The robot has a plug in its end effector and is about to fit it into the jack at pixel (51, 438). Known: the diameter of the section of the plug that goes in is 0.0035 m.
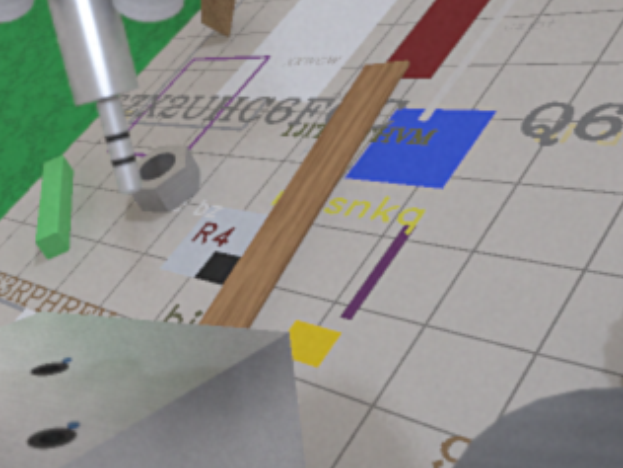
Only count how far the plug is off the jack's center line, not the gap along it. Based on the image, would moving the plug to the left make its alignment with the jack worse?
No
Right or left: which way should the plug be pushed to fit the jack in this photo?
It should be pushed to the left.
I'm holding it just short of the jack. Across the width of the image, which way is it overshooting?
To the right.
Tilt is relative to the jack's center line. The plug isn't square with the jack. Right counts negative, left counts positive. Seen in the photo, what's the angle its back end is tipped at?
6°
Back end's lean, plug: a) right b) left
b
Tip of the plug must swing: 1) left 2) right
1
